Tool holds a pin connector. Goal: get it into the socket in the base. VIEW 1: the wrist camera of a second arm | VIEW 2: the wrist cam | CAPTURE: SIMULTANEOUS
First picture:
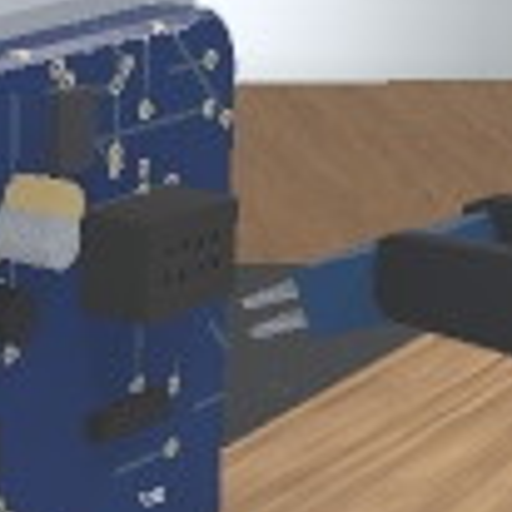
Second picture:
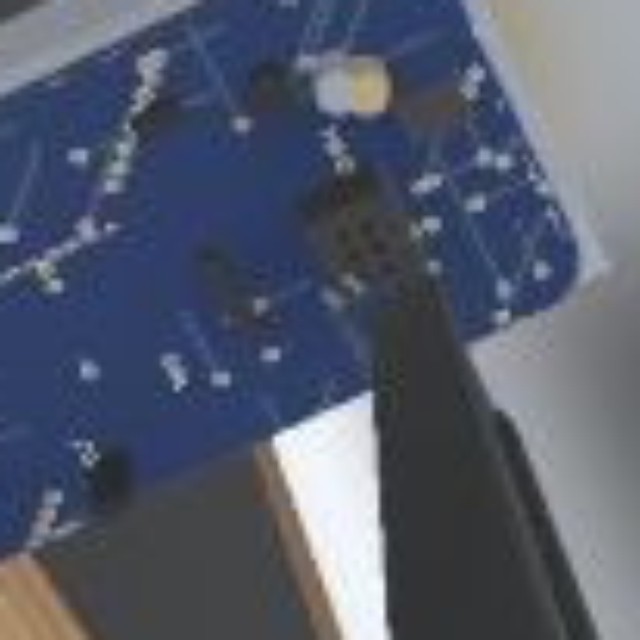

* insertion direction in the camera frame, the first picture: [-0.78, -0.14, 0.60]
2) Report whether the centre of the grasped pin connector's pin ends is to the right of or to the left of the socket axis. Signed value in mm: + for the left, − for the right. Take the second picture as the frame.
+2.7
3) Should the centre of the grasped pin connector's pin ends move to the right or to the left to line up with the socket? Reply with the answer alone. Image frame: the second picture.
right
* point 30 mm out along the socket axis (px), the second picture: [402, 424]
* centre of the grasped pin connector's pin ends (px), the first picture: [271, 308]
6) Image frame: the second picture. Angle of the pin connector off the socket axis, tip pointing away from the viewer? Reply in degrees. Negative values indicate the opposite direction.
+3
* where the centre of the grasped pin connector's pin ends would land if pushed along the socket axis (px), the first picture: [192, 291]
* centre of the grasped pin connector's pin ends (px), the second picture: [352, 316]
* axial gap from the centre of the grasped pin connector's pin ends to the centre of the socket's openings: 8.1 mm
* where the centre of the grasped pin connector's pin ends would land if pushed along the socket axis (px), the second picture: [345, 277]
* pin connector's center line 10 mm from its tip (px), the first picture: [369, 283]
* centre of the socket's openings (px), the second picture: [370, 264]
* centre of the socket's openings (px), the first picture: [192, 260]
